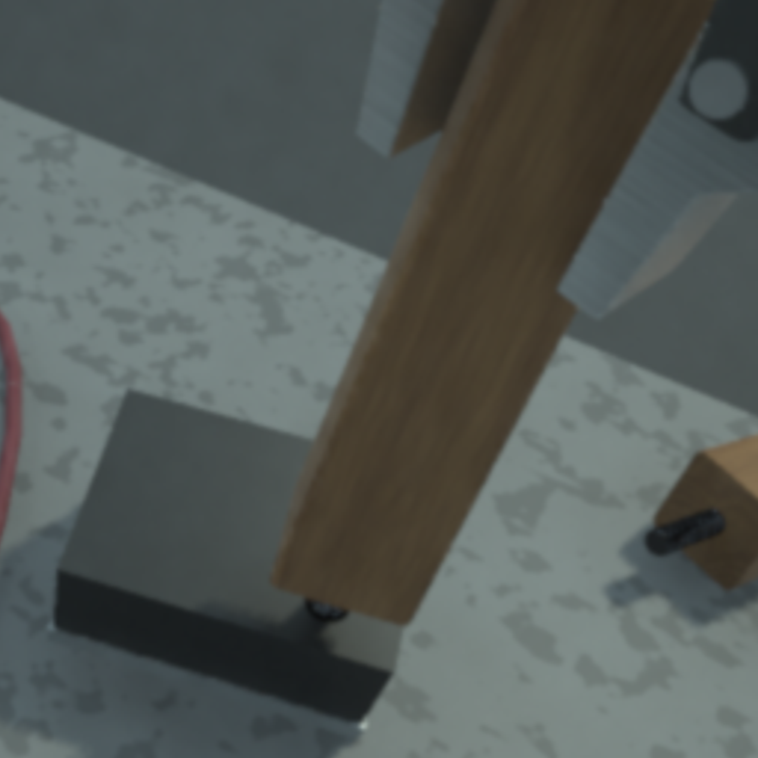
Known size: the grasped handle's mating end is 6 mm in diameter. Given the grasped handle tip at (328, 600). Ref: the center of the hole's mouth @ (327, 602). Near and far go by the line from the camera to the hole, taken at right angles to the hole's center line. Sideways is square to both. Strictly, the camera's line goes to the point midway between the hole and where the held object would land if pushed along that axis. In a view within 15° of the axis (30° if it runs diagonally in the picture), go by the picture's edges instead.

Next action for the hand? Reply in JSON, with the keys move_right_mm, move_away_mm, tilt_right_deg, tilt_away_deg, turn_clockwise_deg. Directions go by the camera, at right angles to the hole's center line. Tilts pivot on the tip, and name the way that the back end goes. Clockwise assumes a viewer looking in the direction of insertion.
{"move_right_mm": 0.0, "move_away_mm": 0.0, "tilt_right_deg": 0, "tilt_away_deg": 0, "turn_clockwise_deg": 0}

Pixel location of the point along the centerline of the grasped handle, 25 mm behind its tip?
(366, 520)

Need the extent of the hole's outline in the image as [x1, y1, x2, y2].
[305, 583, 349, 622]

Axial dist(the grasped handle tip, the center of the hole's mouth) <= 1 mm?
yes

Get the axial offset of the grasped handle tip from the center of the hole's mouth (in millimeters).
0.6

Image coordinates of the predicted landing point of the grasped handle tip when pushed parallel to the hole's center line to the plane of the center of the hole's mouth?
(327, 602)

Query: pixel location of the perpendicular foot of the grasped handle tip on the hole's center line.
(328, 600)
